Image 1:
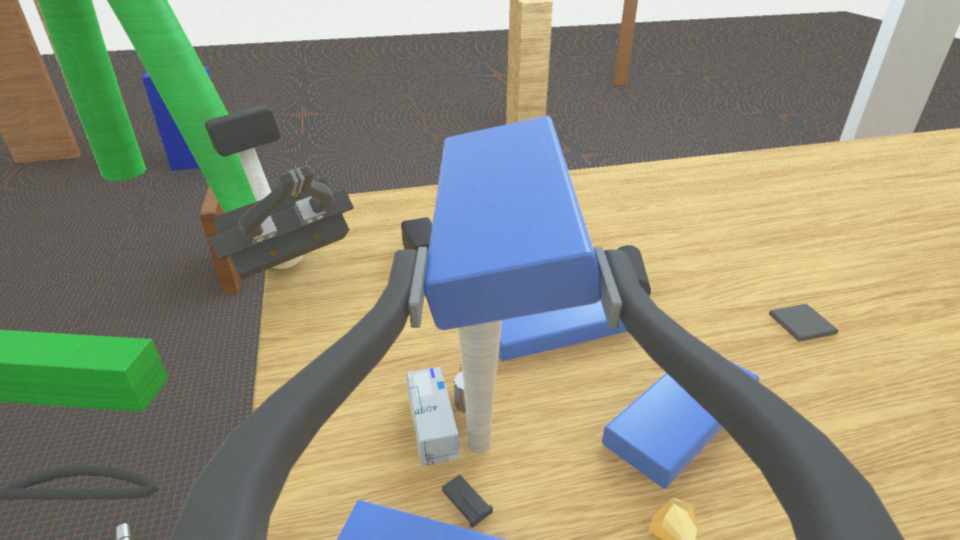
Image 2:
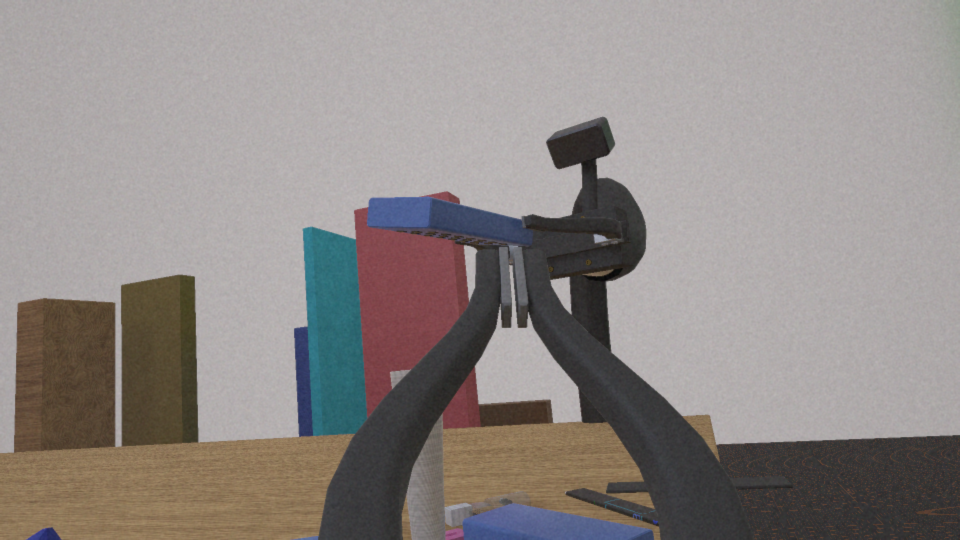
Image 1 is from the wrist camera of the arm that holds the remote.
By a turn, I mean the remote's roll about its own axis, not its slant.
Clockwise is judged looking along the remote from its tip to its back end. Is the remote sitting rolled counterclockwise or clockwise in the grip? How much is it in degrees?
clockwise, 13°
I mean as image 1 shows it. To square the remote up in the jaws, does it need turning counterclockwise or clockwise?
clockwise
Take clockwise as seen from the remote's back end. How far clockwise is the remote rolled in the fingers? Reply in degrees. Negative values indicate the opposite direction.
-13
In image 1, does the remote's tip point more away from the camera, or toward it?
away
